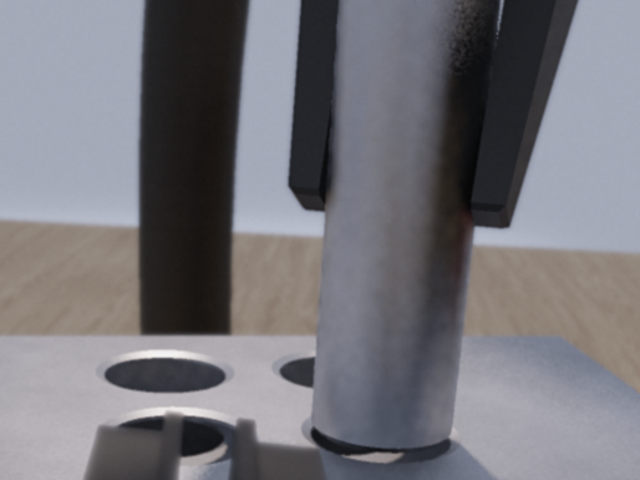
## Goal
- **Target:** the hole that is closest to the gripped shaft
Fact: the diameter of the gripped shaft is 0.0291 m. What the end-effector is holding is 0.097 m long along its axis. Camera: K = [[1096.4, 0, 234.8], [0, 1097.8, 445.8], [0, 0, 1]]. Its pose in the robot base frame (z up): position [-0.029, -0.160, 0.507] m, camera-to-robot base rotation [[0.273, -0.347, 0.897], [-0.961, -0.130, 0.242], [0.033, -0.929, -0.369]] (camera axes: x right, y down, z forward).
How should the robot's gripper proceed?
It's lined up and straight, so slide it straight in.

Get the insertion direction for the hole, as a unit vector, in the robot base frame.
[0.00, 0.00, -1.00]

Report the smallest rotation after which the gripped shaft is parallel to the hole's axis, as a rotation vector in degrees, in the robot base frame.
[0, -1, 0]
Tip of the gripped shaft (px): (380, 431)
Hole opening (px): (380, 432)
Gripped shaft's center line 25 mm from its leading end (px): (390, 313)
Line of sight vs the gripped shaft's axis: 70 degrees

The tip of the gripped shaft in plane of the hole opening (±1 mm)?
Yes
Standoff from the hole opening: 0.03 cm
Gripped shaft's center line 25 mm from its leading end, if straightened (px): (390, 314)
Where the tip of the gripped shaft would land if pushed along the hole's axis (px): (380, 432)
